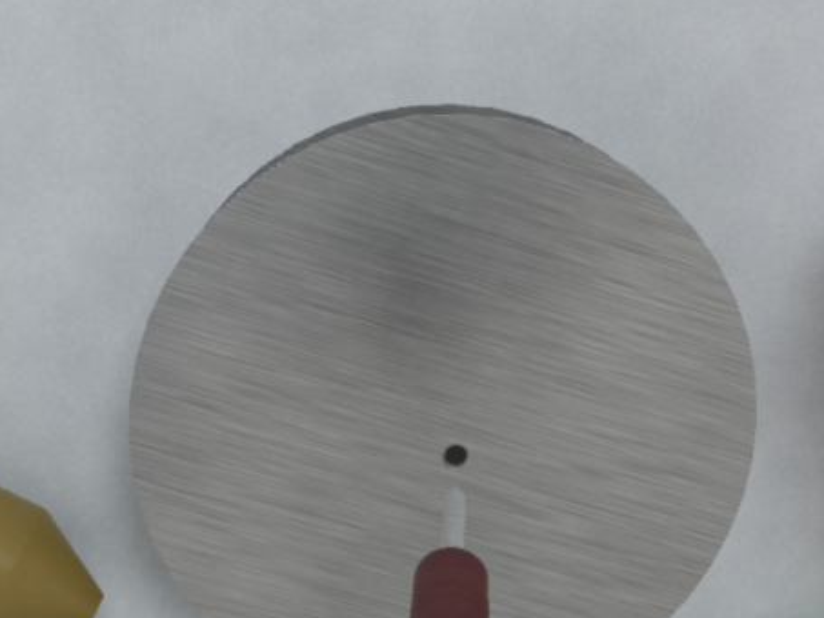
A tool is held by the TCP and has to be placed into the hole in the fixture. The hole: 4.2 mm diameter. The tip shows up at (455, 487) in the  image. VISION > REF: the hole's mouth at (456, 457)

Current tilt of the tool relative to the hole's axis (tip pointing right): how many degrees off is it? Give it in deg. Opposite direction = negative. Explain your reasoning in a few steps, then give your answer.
Tip at (455, 487)
30 mm back along its center line: (451, 562)
If it were straight, that would be at (466, 559)
The difference has a component of 15.3 px left
At about 6.96 px/mm, that's 15.3 / 6.96 = 2.2 mm
Its rear end leans asin(2.2 / 30) = 4° that way, so its tip points right
So: 4
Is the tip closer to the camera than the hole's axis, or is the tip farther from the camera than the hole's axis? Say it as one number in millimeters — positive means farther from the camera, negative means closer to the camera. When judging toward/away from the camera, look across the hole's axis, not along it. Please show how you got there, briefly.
Tip at (455, 487), hole at (456, 457)
Gap along the axis ≈ 27.3 mm
Pushed straight in, it lands at (446, 437)
Its miss has a component of 21.2 px closer to the camera
Scale that way ≈ 5.13 px/mm
Offset = 21.2 / 5.13 = 4.1 mm
So: -4.1
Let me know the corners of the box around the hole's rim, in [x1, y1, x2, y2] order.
[444, 446, 467, 467]
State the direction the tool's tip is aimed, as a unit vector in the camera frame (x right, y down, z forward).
[0.11, -0.44, 0.89]
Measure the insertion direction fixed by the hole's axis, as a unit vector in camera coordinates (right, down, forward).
[0.04, -0.43, 0.90]
